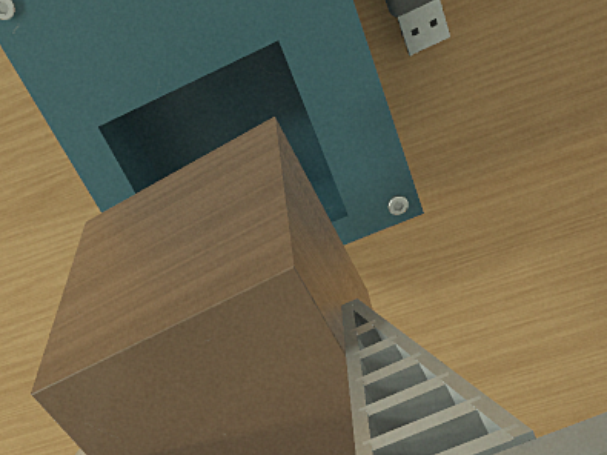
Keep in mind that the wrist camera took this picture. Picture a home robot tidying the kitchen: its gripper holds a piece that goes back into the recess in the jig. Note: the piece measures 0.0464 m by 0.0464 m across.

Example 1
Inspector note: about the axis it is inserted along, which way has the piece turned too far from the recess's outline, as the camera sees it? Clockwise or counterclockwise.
counterclockwise
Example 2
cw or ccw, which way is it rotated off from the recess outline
ccw
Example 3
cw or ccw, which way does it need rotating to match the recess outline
cw
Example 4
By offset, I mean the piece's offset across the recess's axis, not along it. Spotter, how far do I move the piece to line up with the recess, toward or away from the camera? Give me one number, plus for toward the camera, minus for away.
+6.3 mm
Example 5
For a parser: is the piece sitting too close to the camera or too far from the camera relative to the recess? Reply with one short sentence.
It is too far from the camera.
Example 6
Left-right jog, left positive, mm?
0.9 mm
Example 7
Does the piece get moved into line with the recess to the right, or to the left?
left
